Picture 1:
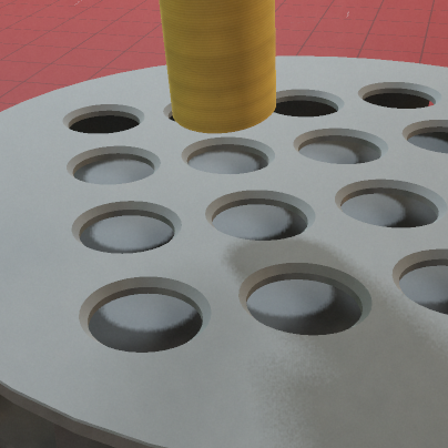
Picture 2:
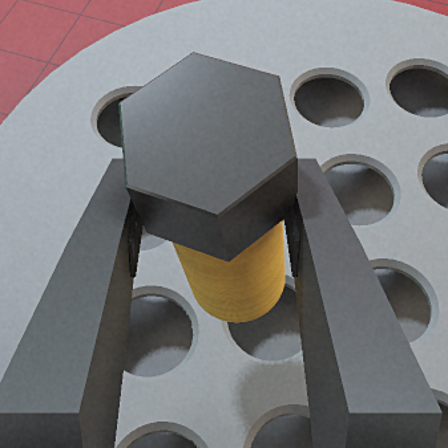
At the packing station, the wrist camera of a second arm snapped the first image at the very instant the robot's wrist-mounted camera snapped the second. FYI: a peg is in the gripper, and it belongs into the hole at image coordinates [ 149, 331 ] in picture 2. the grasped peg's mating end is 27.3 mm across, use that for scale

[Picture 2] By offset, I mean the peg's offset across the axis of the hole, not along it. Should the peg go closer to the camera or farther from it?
Closer
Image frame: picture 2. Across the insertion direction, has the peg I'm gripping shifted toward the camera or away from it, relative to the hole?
It has shifted away from the camera.
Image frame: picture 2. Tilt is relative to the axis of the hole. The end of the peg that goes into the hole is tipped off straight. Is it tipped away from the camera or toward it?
away
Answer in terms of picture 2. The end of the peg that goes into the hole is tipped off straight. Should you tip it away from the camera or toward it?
toward
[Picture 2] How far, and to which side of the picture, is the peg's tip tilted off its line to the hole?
6° to the right
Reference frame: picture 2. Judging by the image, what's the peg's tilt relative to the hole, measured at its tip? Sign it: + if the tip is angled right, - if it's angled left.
6°
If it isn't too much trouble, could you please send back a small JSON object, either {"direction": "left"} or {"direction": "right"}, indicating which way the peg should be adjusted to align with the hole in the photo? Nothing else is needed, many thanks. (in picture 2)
{"direction": "left"}
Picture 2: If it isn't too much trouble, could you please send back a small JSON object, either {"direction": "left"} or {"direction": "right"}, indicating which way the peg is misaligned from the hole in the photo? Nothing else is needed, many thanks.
{"direction": "right"}
